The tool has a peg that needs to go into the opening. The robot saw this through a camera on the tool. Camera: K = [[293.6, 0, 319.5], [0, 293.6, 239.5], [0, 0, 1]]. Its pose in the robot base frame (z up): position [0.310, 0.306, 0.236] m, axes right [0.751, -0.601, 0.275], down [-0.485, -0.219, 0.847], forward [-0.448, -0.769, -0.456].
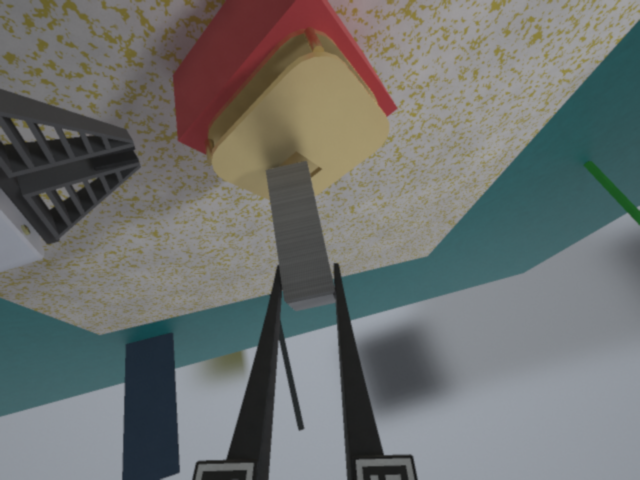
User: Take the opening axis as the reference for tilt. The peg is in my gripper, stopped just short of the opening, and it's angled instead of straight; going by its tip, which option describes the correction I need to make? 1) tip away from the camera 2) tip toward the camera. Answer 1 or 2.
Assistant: 1
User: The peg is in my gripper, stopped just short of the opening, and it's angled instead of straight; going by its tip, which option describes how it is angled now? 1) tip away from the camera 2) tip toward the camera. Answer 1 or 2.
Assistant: 2
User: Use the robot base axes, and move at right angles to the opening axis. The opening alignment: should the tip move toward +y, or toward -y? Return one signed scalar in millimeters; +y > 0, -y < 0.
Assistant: -7
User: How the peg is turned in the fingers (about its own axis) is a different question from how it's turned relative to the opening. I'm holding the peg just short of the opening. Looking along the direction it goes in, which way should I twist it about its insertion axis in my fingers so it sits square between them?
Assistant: Clockwise
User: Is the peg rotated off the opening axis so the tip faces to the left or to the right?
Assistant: right
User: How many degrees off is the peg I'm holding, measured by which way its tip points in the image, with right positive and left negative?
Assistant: 5.6°
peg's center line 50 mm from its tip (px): (304, 255)
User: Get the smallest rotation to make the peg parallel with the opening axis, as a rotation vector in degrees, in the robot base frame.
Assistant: [0, 7, 0]
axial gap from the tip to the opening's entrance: 6 mm
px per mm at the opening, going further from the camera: 1.1
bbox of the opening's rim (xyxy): [266, 151, 322, 191]
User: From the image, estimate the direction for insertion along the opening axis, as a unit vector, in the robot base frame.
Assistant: [0.00, 0.00, -1.00]
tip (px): (290, 176)
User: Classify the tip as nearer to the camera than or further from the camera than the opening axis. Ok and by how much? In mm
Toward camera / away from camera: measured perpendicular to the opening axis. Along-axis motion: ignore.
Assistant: nearer, 6 mm
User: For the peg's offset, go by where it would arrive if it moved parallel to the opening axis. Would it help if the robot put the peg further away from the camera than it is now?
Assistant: Yes
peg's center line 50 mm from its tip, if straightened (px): (313, 250)
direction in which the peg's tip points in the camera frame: [-0.19, -0.90, 0.40]
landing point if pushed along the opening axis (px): (287, 167)
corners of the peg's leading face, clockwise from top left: (268, 169), (304, 160), (309, 182), (277, 189)
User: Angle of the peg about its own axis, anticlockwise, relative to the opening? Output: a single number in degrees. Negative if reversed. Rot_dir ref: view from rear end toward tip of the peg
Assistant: -31.5
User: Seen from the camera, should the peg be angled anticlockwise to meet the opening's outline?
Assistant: Yes
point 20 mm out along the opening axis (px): (303, 198)
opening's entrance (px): (295, 172)
